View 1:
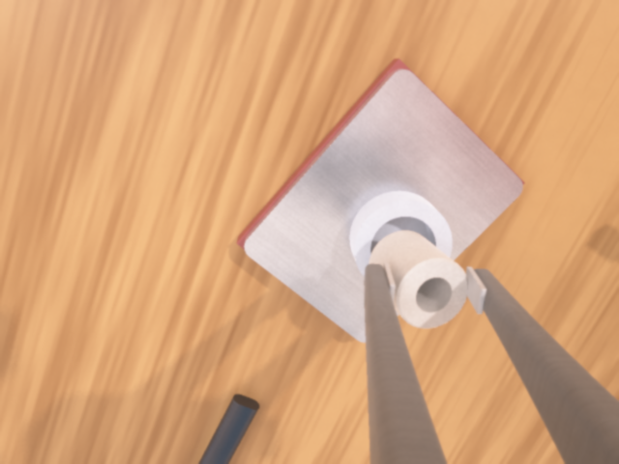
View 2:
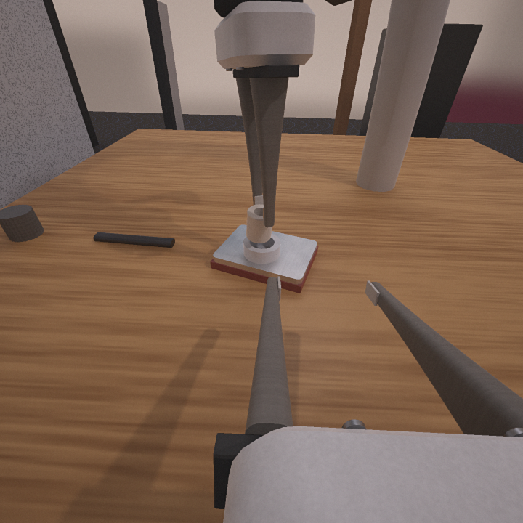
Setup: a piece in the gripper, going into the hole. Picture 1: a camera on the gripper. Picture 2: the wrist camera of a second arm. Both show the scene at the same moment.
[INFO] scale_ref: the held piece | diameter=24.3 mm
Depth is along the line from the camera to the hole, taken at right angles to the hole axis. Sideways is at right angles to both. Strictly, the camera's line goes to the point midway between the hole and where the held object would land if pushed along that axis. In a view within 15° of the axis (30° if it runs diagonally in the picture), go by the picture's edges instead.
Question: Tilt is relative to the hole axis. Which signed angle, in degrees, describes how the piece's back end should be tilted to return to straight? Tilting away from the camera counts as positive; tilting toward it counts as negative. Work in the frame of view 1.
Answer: -5°

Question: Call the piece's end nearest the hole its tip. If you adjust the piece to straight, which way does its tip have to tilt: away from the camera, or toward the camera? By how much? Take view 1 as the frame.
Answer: Away from the camera, 5 degrees

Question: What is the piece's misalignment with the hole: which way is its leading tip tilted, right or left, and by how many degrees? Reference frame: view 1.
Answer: Left, 8 degrees

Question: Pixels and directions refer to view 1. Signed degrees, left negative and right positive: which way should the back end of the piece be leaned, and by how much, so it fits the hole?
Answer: -8°

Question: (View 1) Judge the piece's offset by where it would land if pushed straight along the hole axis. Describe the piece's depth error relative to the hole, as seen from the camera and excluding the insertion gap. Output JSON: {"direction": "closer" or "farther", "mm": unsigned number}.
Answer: {"direction": "farther", "mm": 1}

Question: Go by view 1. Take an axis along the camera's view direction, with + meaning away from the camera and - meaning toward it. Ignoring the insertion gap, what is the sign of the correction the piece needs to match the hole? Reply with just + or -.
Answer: -

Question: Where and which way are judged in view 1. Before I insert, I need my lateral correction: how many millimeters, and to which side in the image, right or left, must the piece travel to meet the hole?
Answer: 3 mm, right
